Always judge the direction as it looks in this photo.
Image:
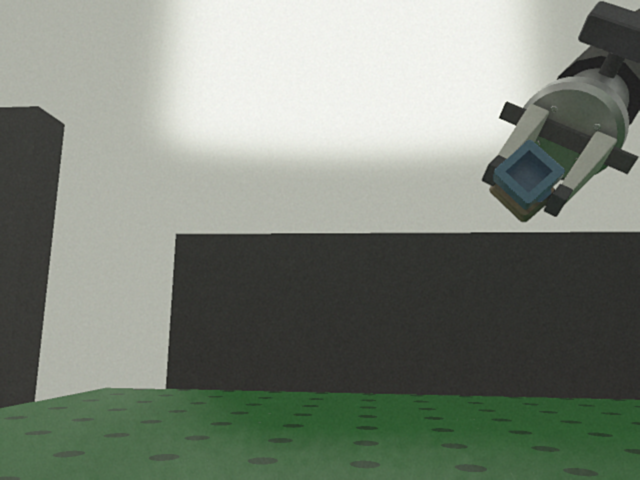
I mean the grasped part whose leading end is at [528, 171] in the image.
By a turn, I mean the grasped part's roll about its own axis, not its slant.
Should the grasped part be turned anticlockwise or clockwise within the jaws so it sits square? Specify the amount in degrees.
anticlockwise, 17°
